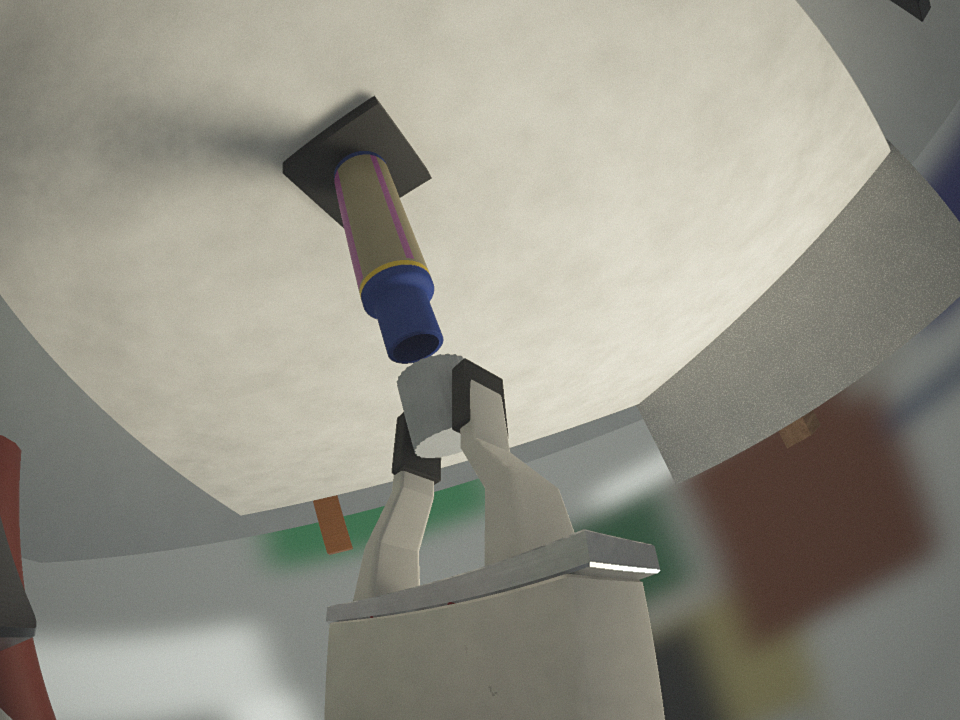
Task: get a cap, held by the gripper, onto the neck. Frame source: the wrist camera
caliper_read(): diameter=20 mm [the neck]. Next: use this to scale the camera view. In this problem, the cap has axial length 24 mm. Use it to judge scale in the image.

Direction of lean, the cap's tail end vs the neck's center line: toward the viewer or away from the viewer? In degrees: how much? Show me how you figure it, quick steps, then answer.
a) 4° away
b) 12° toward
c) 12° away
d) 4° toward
If it were straight, the cap would be seen about 65° from end-on
It's seen about 61° from end-on
Its tail end leans 65 - 61 = 4° toward the viewer, so its leading end points away from the viewer
So: d
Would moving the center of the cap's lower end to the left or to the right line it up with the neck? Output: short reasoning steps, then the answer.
Leading end at (433, 375), neck at (416, 348)
Gap along the axis ≈ 10.5 mm
Pushed straight on, it lands at (424, 349)
Its miss has a component of 7.2 px to the right
Scale that way ≈ 2.92 px/mm
Offset = 7.2 / 2.92 = 2.5 mm
So: left
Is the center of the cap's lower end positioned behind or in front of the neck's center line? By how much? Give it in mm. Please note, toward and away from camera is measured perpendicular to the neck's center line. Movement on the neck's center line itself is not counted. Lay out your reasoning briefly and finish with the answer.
Leading end at (433, 375), neck at (416, 348)
Gap along the axis ≈ 10.5 mm
Pushed straight on, it lands at (424, 349)
Its miss has a component of 4.2 px away from the viewer
Scale that way ≈ 1.45 px/mm
Offset = 4.2 / 1.45 = 2.9 mm
So: behind, 2.9 mm
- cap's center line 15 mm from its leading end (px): (446, 415)
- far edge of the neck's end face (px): (421, 361)
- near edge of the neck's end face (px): (410, 333)
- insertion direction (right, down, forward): [-0.36, -0.83, 0.43]
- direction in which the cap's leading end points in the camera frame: [-0.31, -0.82, 0.48]
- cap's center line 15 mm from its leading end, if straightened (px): (448, 415)
